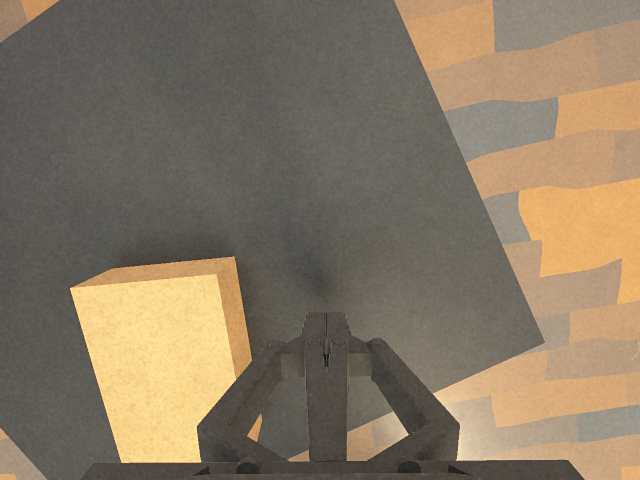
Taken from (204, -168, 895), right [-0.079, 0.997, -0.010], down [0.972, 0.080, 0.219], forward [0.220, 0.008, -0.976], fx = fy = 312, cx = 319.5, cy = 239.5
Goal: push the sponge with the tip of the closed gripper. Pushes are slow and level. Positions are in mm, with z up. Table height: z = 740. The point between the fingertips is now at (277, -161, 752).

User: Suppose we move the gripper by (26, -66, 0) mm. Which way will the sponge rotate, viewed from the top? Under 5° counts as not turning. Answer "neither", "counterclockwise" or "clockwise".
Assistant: neither
